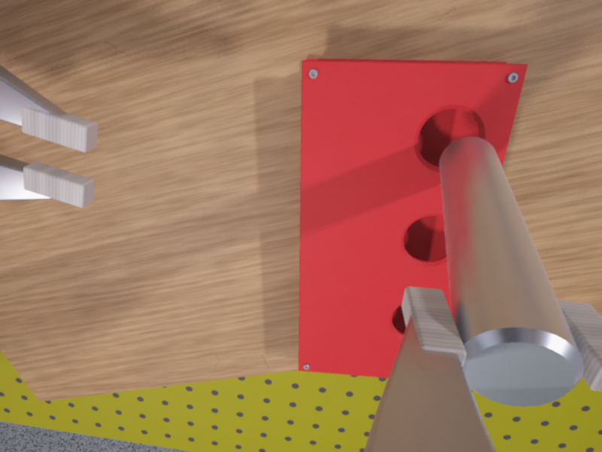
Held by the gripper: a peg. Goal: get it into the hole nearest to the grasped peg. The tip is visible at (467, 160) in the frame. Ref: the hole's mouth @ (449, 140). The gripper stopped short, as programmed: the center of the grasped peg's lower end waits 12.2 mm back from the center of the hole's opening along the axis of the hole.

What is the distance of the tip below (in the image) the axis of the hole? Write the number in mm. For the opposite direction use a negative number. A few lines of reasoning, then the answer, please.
Tip at (467, 160), hole at (449, 140)
Gap along the axis ≈ 12.2 mm
Pushed straight in, it lands at (459, 153)
Its miss has a component of 13.8 px toward the bottom of the picture
Scale that way ≈ 2.09 px/mm
Offset = 13.8 / 2.09 = 6.6 mm
=> +6.6
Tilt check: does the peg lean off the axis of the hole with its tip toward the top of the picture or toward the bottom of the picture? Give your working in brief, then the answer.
Tip at (467, 160)
50 mm back along its center line: (480, 216)
If it were straight, that would be at (511, 202)
The difference has a component of 16.4 px toward the bottom of the picture
At about 2.75 px/mm, that's 16.4 / 2.75 = 6.0 mm
Its rear end leans asin(6.0 / 50) = 7° that way, so its tip points toward the top of the picture
=> up
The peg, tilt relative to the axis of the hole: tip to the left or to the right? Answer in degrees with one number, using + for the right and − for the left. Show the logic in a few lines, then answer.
Tip at (467, 160)
50 mm back along its center line: (480, 216)
If it were straight, that would be at (511, 202)
The difference has a component of 26.0 px to the left
At about 3.02 px/mm, that's 26.0 / 3.02 = 8.6 mm
Its rear end leans asin(8.6 / 50) = 10° that way, so its tip points to the right
=> +10
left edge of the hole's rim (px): (418, 139)
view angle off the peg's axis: 23°
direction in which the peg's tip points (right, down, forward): [0.26, -0.52, 0.81]
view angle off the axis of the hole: 20°
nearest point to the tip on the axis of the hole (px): (456, 146)
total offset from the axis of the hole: 8.9 mm
